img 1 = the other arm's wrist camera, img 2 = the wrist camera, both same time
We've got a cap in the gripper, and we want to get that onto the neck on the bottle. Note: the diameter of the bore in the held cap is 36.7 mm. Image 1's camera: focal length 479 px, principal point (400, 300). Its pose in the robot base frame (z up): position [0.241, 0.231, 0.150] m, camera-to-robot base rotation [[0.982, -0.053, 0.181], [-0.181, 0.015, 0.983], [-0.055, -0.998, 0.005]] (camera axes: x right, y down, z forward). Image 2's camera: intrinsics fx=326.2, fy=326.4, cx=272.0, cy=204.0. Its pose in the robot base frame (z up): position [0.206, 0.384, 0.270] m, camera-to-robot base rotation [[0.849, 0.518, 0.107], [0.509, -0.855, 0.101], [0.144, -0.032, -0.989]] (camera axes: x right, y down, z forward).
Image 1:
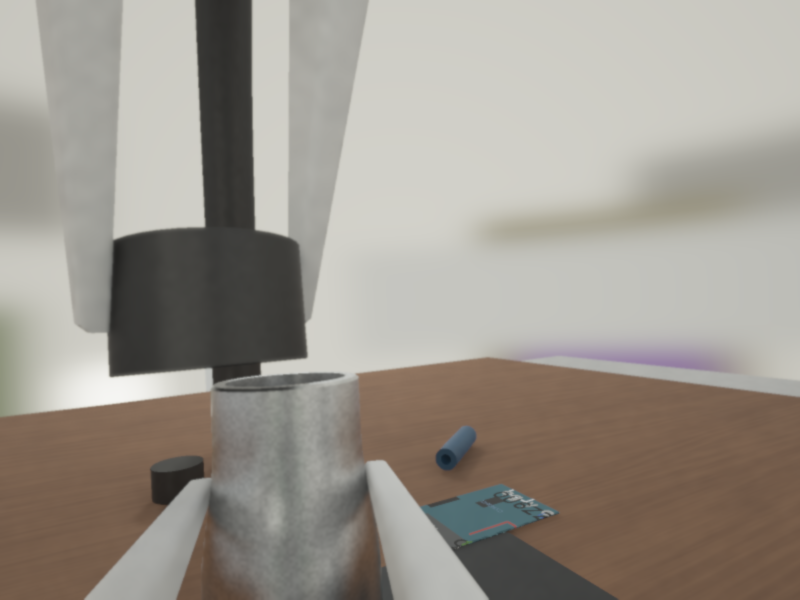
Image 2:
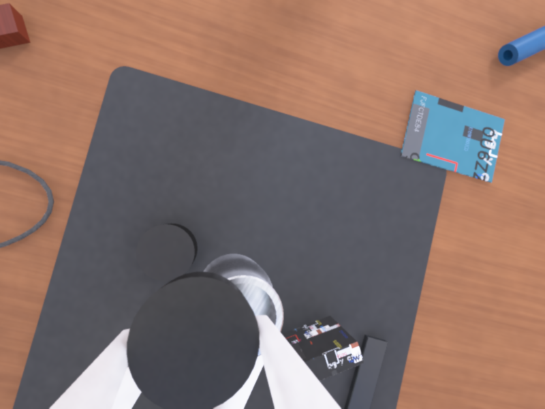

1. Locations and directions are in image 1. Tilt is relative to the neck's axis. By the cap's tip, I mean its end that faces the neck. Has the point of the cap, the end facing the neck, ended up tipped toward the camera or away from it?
Toward the camera
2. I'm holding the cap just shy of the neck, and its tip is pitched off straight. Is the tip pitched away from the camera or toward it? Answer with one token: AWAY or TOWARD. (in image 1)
TOWARD
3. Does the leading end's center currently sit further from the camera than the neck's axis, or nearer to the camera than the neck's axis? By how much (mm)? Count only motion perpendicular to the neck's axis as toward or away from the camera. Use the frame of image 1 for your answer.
7.1 mm nearer
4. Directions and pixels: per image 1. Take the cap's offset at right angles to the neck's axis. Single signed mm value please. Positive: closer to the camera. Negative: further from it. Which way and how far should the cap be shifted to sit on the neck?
-7.1
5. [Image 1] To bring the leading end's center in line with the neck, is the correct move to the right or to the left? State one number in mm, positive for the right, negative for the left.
15.7
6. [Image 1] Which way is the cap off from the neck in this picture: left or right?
left
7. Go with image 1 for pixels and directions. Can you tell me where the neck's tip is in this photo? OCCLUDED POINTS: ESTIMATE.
(287, 378)
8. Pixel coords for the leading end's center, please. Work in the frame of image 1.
(215, 367)
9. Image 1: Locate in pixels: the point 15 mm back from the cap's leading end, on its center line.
(211, 300)
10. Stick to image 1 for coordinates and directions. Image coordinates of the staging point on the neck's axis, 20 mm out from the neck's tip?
(283, 297)
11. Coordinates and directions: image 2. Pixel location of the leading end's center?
(199, 324)
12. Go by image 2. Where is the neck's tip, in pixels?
(242, 318)
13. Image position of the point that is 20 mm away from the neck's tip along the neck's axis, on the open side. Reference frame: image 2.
(247, 334)
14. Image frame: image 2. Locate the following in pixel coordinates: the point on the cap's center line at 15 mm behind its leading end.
(197, 334)
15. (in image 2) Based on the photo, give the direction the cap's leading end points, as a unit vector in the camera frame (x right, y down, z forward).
[-0.18, 0.14, 0.98]
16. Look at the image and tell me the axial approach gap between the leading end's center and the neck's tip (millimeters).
4.4
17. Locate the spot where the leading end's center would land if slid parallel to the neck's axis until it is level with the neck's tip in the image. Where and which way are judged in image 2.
(199, 321)
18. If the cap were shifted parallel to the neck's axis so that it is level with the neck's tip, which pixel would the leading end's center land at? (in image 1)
(216, 387)
